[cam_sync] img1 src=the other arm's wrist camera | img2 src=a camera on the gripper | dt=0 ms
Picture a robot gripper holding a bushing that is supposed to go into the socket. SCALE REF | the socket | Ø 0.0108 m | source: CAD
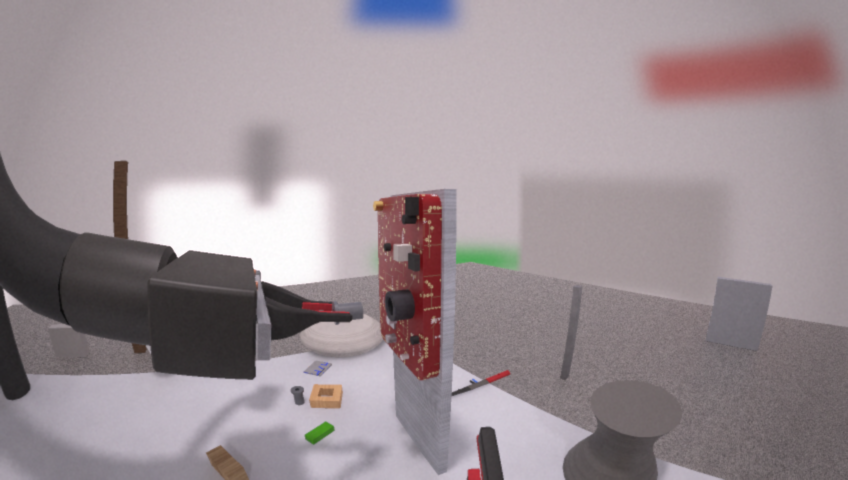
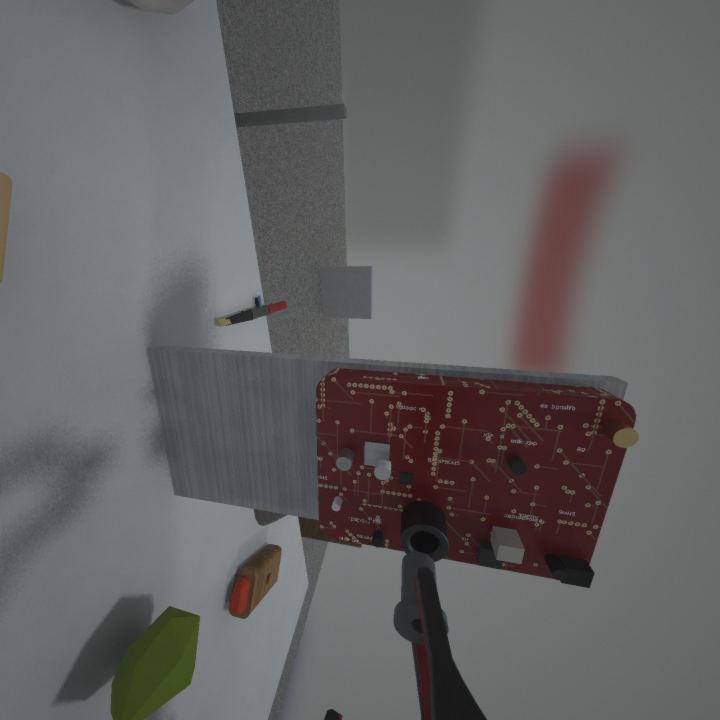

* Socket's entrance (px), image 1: (389, 306)
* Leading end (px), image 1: (361, 310)
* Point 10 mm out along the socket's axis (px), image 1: (373, 308)
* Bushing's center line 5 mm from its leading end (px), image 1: (353, 311)
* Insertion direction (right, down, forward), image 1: [0.90, -0.04, 0.43]
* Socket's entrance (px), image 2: (424, 544)
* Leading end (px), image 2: (418, 564)
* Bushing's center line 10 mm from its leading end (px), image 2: (419, 598)
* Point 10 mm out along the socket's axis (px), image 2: (425, 570)
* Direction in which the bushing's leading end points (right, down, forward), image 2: [0.17, -0.26, 0.95]
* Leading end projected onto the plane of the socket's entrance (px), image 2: (417, 525)
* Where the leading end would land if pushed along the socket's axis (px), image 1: (384, 307)

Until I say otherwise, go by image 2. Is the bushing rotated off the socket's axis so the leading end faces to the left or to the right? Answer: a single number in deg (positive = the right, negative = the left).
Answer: -1

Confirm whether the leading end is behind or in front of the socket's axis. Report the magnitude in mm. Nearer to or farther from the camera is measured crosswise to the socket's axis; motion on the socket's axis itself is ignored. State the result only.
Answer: In front, 8.7 mm

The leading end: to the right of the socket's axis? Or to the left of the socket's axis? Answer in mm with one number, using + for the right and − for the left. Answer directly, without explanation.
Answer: -2.3

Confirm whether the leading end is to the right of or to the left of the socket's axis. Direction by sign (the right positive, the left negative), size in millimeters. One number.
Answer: -2.3

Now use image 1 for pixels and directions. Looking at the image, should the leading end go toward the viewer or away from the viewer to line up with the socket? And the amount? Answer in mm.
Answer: Toward, 9.0 mm
